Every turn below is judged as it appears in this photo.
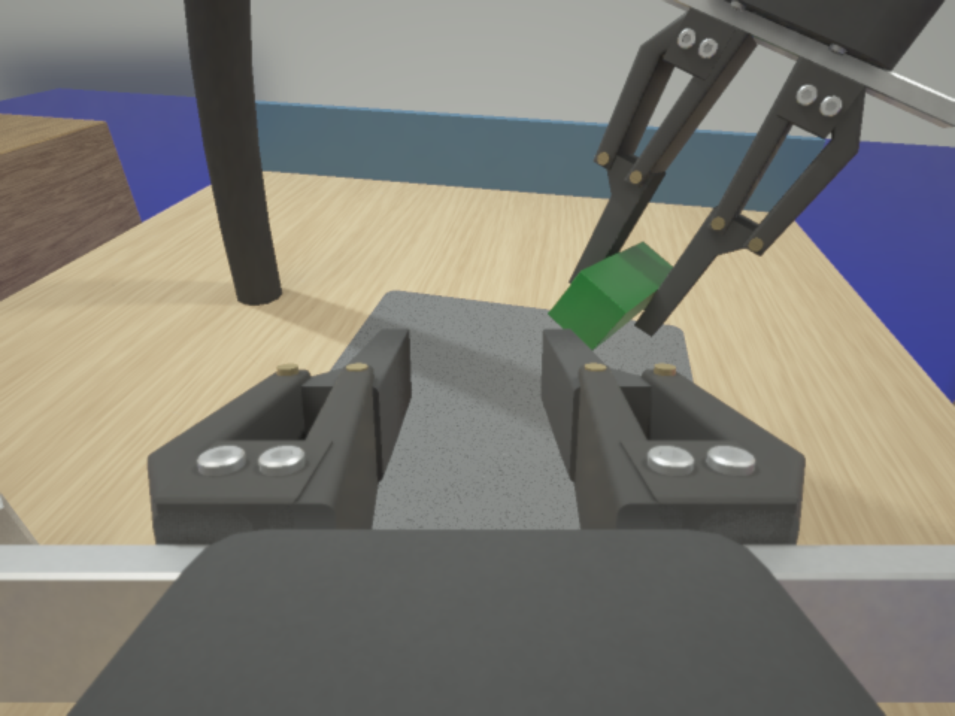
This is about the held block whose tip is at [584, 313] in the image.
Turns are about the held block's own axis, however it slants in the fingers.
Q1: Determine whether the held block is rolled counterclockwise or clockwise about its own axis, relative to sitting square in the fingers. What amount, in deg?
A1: 9 degrees clockwise
